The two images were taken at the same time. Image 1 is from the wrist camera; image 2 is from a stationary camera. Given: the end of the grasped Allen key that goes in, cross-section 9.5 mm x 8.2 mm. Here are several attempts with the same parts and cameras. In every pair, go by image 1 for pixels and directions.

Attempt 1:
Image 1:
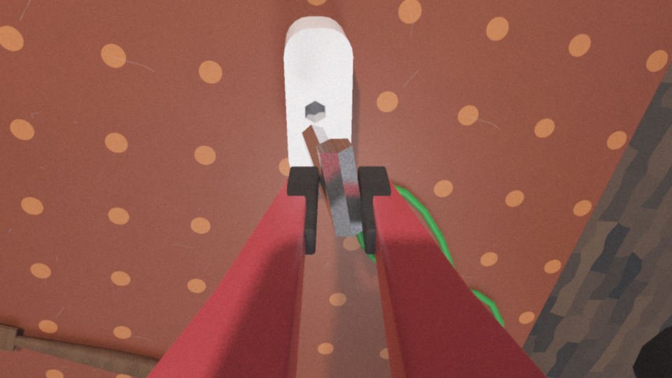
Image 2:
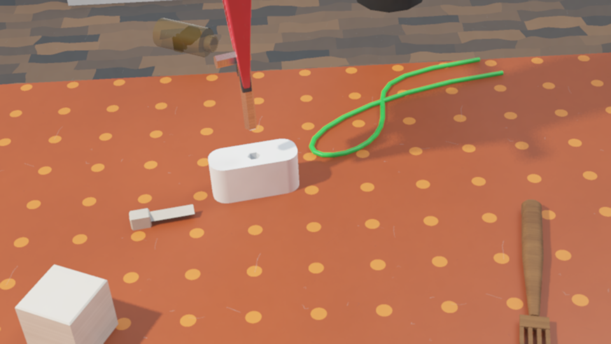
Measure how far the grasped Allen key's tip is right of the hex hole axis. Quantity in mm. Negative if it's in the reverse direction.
-2

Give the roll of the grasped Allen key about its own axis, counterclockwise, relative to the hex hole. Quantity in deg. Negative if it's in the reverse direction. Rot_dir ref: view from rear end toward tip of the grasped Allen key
+10

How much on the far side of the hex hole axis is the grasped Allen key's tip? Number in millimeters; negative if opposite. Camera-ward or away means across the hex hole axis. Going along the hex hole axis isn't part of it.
0

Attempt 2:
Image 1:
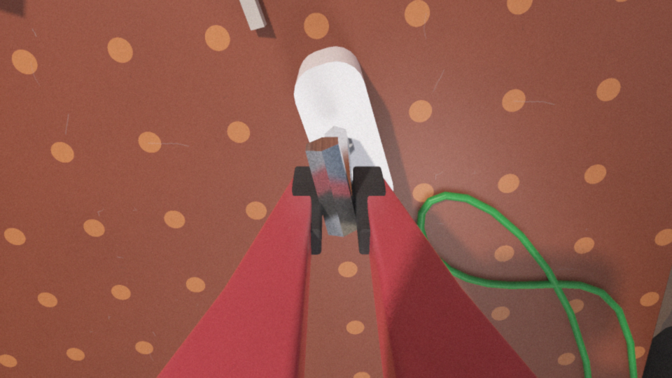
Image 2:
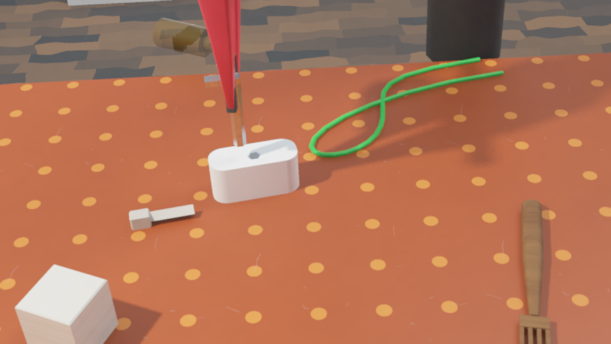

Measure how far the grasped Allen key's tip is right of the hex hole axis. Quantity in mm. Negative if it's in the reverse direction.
-2

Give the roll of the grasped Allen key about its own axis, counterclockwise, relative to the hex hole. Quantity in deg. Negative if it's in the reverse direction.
-5

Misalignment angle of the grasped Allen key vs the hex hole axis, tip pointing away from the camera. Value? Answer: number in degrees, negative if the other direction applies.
0

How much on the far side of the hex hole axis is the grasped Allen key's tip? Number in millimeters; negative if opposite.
-9

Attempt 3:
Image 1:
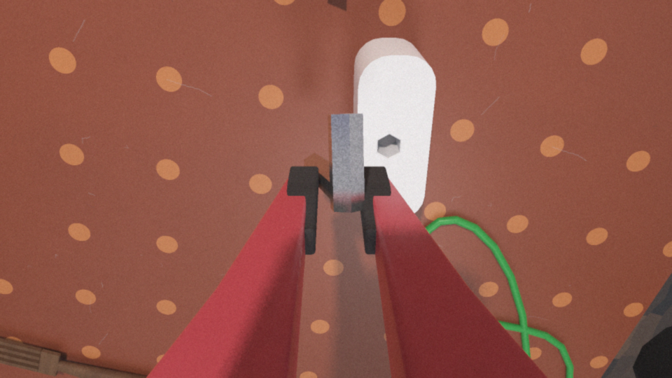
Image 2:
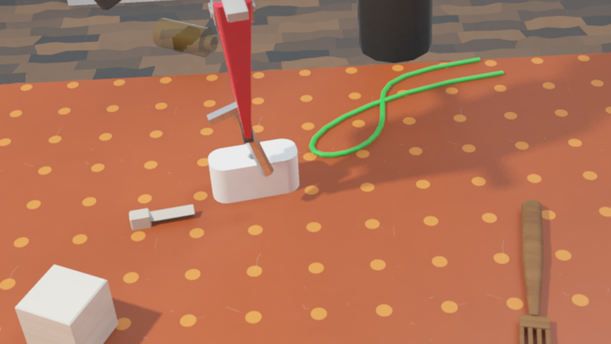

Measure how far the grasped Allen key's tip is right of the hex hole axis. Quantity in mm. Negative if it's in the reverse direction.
-29

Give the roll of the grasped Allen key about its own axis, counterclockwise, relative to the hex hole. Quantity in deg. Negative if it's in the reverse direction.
0

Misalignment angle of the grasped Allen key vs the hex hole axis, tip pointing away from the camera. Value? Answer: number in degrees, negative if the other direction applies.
+17

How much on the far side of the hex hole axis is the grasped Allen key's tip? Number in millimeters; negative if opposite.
+3
